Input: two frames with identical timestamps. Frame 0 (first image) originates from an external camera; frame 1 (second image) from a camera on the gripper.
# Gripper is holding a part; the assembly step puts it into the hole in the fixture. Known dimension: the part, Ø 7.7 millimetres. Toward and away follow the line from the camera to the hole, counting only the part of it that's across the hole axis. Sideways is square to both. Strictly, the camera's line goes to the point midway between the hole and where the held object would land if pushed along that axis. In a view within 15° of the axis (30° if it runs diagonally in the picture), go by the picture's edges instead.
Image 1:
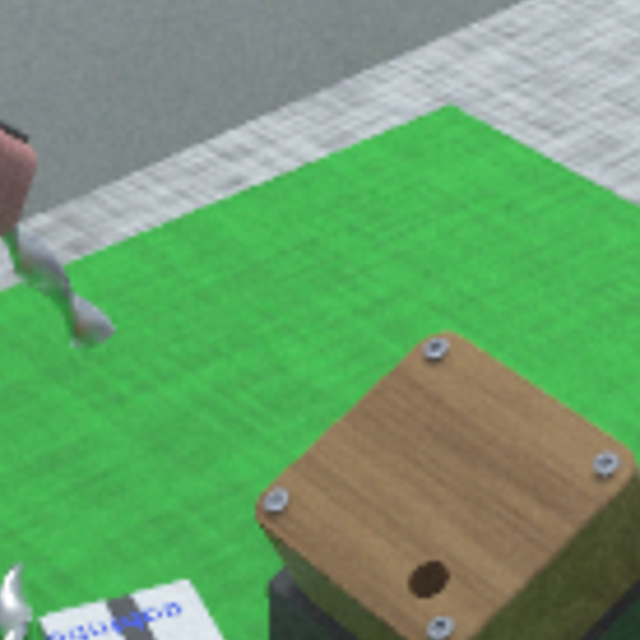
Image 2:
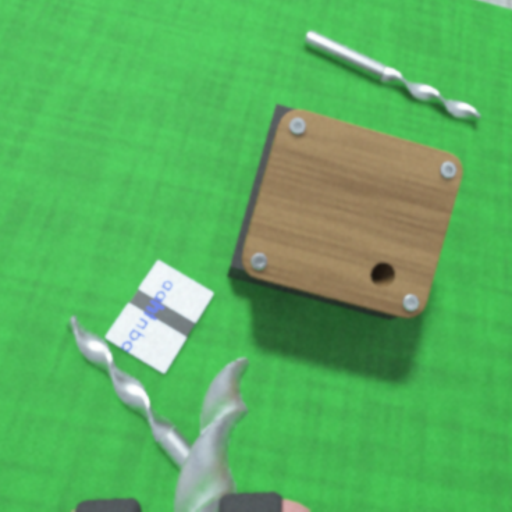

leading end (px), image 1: (95, 339)
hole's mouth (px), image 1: (428, 579)
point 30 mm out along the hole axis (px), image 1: (372, 484)
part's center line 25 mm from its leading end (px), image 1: (25, 253)
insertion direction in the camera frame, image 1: [0.33, 0.66, 0.68]
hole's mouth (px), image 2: (382, 274)
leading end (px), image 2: (233, 373)
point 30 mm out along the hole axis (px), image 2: (411, 298)
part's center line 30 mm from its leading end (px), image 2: (210, 472)
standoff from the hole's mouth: 62.4 mm
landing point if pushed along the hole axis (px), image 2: (242, 295)
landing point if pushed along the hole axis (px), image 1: (228, 539)
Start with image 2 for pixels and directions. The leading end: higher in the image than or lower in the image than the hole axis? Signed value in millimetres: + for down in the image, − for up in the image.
5.6
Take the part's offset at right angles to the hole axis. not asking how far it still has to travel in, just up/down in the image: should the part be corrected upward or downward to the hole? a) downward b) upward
b
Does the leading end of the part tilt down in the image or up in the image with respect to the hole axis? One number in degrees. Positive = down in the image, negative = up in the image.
-3
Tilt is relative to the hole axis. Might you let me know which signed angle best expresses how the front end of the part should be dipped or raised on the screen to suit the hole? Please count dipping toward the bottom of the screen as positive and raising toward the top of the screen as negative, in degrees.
+3°
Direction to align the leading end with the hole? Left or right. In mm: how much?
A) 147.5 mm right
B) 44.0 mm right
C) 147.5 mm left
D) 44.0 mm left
B
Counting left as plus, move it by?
-44.0 mm
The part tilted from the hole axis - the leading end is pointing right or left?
right
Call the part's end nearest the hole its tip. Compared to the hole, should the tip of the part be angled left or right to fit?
Left.
